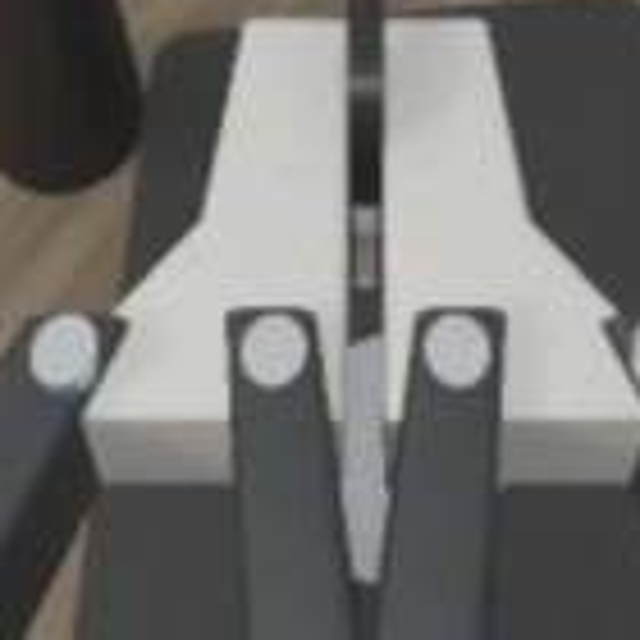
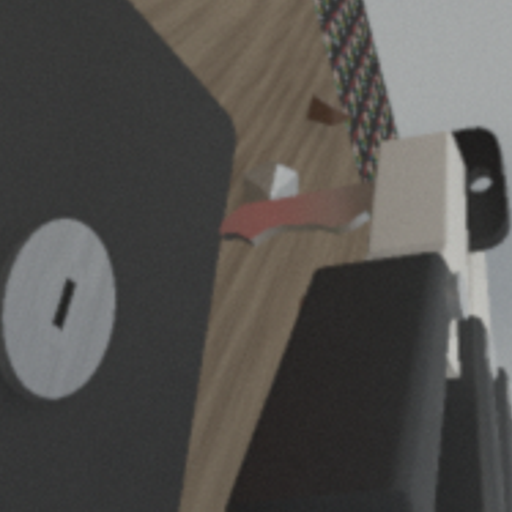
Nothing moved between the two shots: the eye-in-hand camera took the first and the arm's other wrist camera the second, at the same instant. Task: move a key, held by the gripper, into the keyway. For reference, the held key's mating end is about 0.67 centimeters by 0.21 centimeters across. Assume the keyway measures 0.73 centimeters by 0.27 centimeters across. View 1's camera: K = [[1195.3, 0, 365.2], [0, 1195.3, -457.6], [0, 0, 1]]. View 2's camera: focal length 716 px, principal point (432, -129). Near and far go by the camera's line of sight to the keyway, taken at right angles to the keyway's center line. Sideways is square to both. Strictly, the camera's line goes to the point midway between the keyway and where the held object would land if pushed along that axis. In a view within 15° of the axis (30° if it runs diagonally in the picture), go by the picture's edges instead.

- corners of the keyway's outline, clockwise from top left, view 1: (381, 416), (403, 414), (407, 484), (384, 486)
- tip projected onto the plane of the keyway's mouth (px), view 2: (70, 276)
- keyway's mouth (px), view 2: (64, 303)
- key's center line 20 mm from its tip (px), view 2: (340, 209)
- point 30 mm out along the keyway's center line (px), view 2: (229, 255)
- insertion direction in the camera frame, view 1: [0.09, 0.87, 0.48]
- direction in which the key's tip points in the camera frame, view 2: [-0.97, 0.23, 0.12]
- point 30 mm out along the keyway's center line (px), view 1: (371, 307)
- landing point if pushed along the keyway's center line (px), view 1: (387, 412)
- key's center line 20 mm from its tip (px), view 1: (365, 172)
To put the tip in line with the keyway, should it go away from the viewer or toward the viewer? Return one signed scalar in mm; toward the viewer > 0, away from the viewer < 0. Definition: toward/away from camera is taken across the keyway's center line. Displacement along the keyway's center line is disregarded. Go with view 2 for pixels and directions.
1.7
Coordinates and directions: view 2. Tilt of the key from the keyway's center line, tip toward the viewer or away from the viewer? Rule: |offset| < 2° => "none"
toward
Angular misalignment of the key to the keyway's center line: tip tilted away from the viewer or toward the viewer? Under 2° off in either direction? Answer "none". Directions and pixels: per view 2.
toward
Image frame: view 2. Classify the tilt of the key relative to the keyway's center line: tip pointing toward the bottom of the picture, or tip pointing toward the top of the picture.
up
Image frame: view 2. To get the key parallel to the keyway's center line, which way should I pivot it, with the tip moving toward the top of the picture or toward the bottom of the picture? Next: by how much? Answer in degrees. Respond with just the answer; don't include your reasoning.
5° down
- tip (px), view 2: (223, 231)
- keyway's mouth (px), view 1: (394, 449)
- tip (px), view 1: (365, 276)
